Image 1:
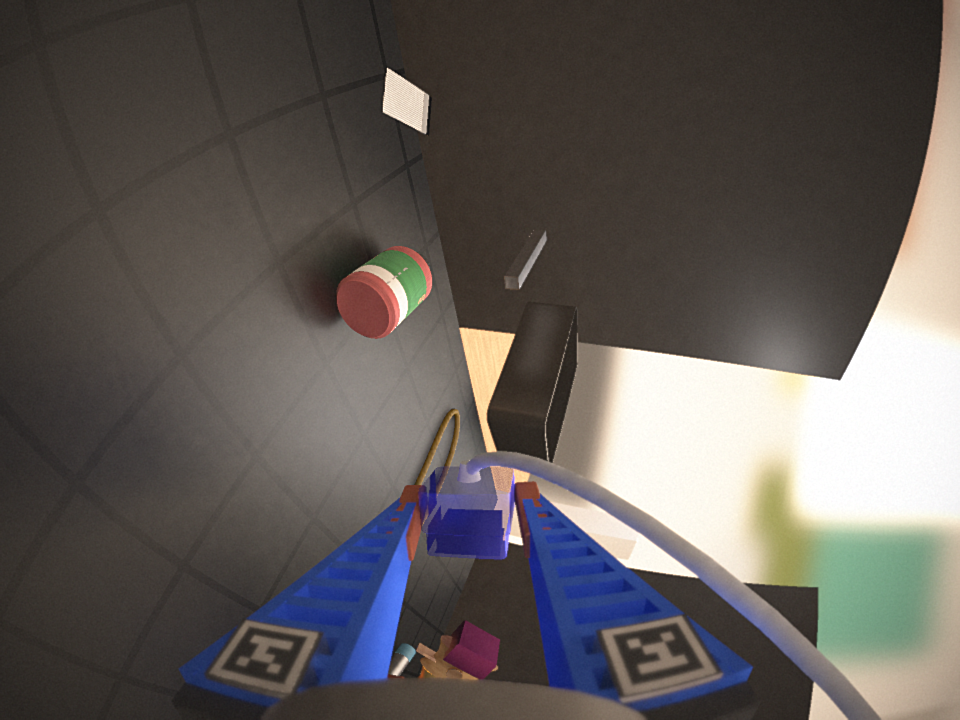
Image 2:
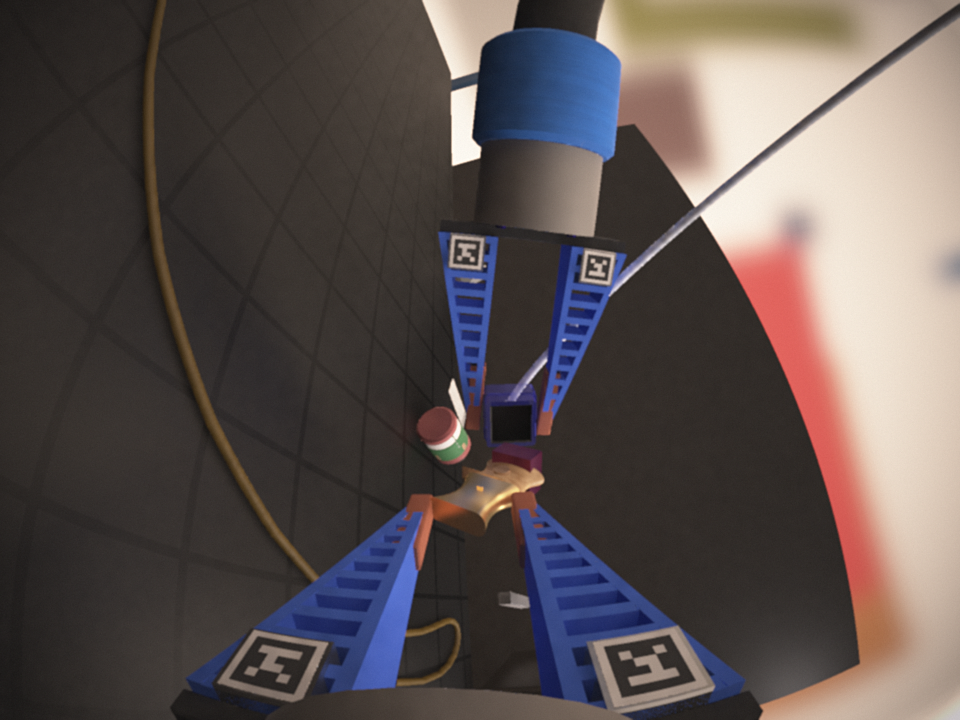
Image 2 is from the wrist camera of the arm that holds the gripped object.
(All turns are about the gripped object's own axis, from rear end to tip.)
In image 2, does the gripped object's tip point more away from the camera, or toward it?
Away

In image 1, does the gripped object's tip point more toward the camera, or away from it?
Toward
